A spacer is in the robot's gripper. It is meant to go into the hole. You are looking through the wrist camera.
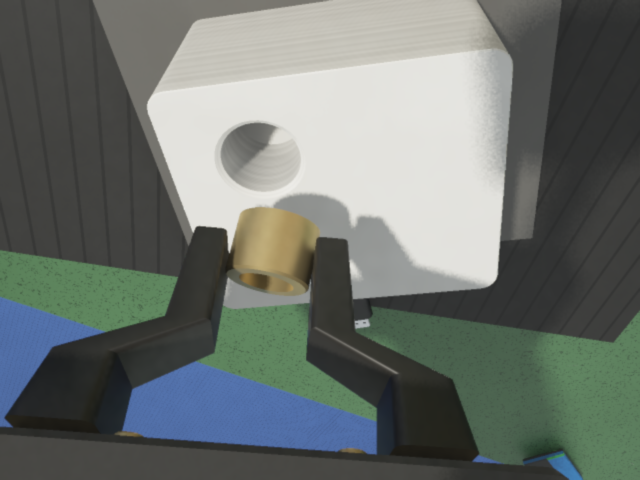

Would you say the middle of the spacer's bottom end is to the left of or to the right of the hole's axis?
right
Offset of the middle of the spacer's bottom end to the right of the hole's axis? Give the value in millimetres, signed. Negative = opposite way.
7
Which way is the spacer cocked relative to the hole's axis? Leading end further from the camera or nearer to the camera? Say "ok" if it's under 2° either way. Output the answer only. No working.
nearer
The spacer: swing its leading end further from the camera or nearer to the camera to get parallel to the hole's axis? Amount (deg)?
further, 30.0°
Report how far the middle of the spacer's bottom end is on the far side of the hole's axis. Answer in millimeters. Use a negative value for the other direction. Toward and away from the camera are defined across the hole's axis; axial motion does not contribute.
6
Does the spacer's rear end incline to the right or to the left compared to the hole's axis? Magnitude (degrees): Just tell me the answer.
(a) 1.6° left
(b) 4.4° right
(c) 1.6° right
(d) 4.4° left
d
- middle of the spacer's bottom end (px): (279, 225)
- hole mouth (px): (260, 161)
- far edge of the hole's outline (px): (255, 194)
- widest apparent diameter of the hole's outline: 82 px
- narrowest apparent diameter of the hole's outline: 68 px
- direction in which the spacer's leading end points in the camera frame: [0.19, -0.92, 0.35]
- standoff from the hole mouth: 17 mm
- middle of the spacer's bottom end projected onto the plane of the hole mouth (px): (284, 186)
